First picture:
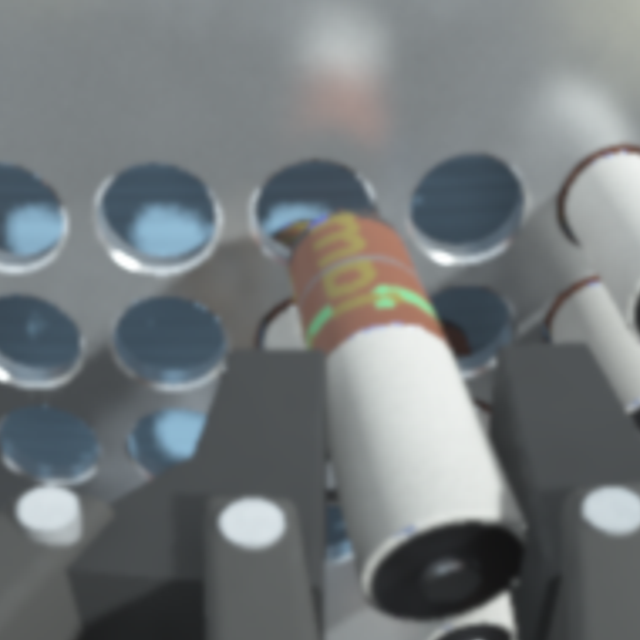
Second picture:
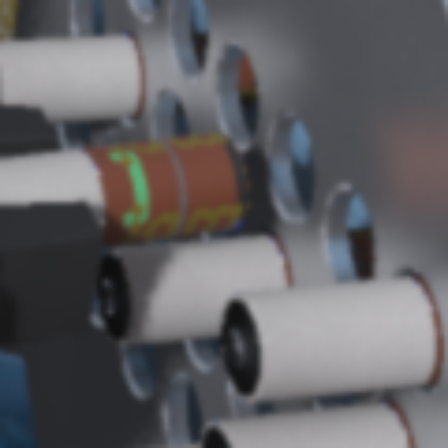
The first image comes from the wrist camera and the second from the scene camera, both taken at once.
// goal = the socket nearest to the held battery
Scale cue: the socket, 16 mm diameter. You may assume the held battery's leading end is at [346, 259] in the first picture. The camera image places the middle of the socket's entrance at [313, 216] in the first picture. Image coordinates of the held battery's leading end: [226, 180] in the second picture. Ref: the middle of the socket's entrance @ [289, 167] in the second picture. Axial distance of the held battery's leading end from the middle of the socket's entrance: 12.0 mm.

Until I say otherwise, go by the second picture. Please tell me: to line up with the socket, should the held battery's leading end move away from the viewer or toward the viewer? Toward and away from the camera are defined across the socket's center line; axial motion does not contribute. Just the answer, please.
Away
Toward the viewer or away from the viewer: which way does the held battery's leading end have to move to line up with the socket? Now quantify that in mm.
3.1 mm away
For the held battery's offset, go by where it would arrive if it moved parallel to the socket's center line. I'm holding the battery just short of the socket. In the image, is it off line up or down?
down
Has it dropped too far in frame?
Yes
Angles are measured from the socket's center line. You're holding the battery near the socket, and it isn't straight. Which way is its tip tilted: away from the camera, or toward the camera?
away
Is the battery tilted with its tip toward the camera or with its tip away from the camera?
It's tilted 4° with its tip away from the camera.
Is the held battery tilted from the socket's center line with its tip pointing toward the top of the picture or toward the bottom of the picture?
Up
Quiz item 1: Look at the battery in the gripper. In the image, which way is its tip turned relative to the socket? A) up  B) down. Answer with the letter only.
A
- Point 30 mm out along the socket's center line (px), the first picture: [328, 354]
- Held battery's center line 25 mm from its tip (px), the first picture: [387, 388]
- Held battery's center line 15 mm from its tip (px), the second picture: [137, 192]
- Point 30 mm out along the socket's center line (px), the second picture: [107, 180]
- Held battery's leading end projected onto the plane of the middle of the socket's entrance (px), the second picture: [299, 175]
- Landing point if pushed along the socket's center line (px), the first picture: [338, 211]
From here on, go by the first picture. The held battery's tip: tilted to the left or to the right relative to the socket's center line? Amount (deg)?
5° left
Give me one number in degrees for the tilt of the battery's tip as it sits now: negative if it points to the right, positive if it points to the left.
+5°
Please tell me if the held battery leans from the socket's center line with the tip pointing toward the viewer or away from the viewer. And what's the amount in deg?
1° toward
